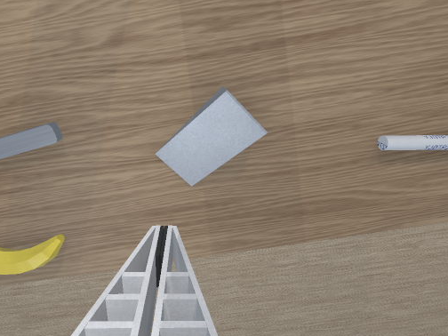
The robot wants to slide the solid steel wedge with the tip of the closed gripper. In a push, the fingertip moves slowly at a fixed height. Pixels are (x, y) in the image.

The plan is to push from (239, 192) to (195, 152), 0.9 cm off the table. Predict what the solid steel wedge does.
It slides, and turns clockwise by about 30° (seen from above).
